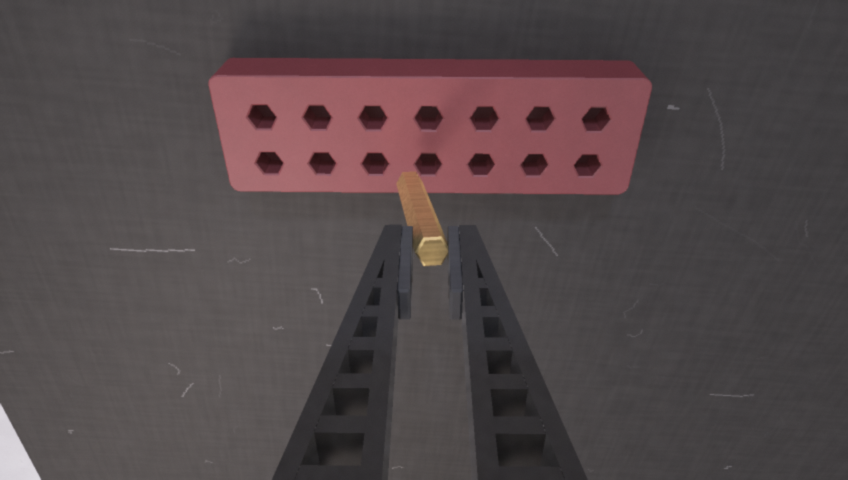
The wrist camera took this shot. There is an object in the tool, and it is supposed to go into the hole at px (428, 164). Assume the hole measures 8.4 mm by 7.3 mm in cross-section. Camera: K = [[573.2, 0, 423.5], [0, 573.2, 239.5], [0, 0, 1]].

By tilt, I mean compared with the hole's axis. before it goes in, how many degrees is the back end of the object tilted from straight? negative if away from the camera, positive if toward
+12°

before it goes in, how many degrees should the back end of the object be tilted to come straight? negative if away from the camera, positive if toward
-12°

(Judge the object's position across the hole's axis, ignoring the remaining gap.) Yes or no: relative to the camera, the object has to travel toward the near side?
Yes

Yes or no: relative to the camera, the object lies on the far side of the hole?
Yes

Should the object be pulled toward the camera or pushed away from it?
pulled

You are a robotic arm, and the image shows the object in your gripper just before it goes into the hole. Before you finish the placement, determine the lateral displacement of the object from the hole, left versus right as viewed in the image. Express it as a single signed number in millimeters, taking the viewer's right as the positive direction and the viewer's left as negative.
-5.5 mm

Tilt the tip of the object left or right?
Right
